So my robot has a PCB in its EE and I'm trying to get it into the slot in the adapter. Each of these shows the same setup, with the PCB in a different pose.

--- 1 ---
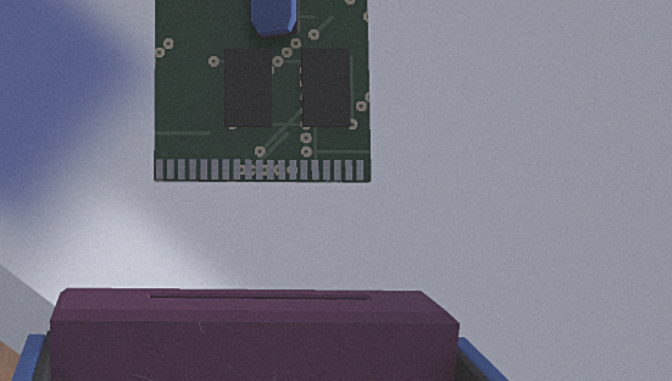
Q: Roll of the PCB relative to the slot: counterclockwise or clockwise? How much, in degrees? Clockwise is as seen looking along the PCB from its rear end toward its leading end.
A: Clockwise, 2.6 deg

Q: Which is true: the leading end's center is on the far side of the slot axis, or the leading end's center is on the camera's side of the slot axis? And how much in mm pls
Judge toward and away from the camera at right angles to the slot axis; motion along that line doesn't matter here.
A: Far side, 4.4 mm

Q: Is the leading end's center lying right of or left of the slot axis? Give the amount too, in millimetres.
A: Left, 0.6 mm

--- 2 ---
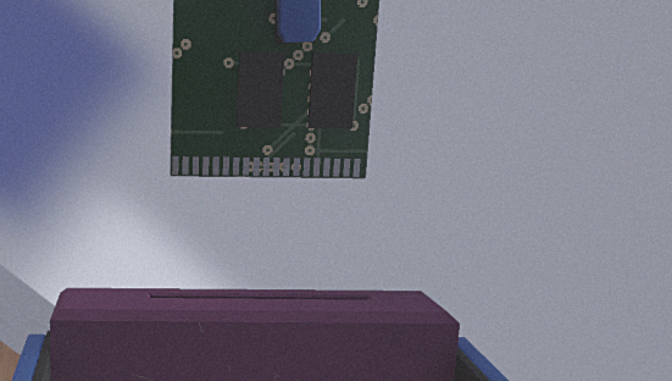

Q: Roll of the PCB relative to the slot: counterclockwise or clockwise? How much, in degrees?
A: Counterclockwise, 0.2 deg

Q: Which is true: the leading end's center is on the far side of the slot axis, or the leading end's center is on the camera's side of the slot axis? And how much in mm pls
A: Far side, 17.3 mm

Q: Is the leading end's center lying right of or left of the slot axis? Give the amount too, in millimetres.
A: Right, 0.5 mm
